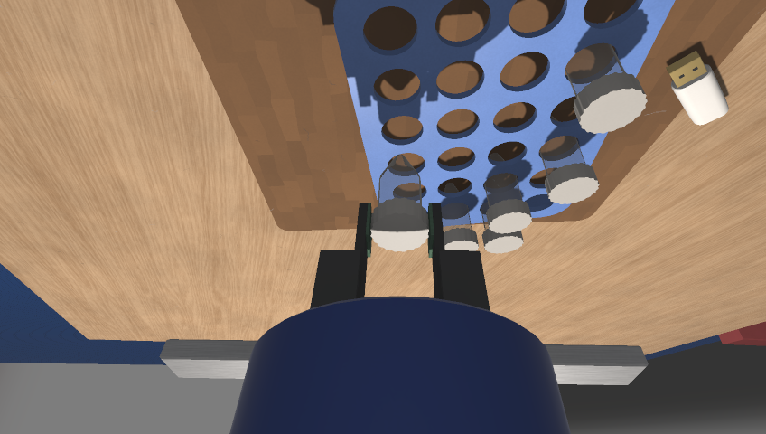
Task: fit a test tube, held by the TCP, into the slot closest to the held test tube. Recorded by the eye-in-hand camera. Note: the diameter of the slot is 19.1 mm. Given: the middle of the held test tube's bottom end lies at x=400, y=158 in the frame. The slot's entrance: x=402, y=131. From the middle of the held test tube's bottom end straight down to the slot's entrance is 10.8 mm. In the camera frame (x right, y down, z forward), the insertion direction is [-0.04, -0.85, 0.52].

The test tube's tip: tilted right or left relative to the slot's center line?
right
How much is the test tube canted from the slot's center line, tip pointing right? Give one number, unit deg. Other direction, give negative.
3
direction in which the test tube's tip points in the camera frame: [0.03, -0.72, 0.70]
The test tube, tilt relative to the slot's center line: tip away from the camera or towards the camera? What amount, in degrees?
away, 13°
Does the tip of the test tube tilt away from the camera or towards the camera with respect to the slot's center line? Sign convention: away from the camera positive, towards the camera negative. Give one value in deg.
13
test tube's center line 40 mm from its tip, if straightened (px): x=406, y=236
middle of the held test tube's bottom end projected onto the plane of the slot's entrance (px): x=398, y=139
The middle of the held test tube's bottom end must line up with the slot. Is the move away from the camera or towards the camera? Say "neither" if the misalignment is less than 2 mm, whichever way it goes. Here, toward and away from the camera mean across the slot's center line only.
towards
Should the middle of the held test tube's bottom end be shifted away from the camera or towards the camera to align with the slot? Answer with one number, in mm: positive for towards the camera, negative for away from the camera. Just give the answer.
5.7
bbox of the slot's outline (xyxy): [381, 115, 423, 145]
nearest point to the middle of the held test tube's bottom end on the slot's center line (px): x=403, y=149
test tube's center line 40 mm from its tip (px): x=399, y=223
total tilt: 14°
